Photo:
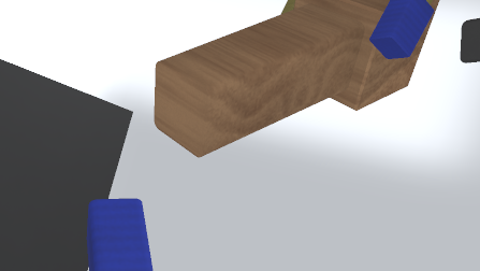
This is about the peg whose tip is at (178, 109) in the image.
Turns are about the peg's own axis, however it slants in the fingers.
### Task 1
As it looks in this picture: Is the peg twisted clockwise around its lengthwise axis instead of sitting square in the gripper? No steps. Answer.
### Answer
Yes

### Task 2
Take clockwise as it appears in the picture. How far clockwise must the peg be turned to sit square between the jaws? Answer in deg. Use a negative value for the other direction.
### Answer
-26

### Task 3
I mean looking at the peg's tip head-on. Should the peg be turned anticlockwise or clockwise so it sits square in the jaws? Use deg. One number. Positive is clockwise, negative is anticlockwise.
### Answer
-26

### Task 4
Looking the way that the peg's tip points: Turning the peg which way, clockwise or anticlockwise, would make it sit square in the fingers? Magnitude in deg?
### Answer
Clockwise, 26°
